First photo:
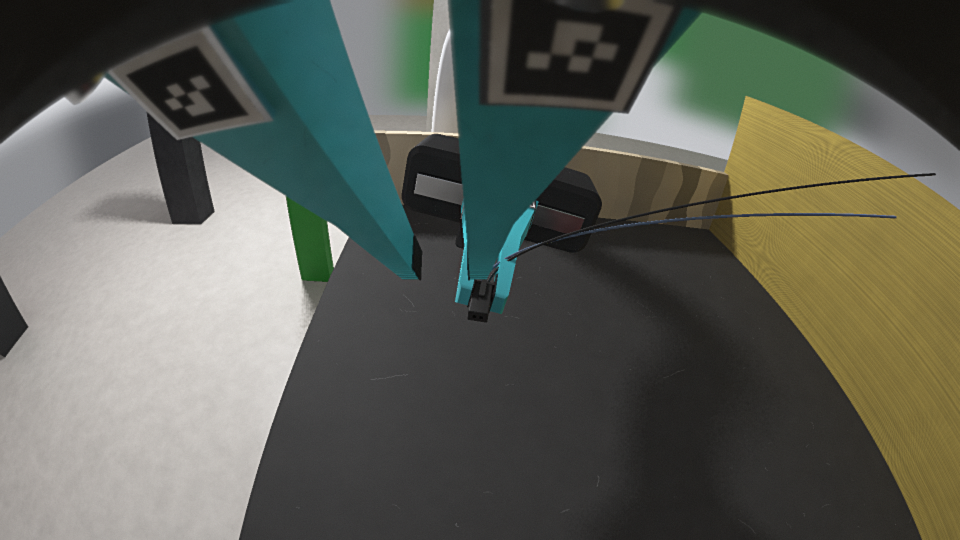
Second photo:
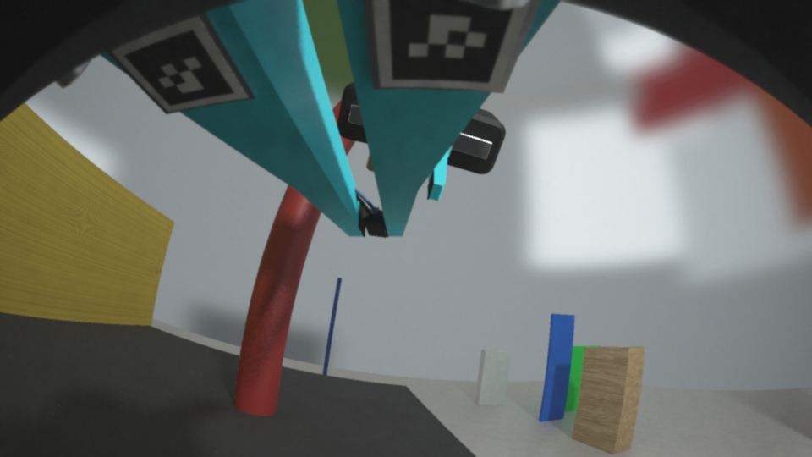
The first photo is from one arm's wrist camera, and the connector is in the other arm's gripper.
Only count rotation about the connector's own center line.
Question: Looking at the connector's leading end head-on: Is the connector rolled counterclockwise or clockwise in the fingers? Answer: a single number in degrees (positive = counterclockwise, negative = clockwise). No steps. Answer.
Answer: +8
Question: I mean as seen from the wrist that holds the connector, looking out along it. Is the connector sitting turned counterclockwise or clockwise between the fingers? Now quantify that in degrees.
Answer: 8° clockwise
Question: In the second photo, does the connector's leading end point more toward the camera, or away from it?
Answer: away
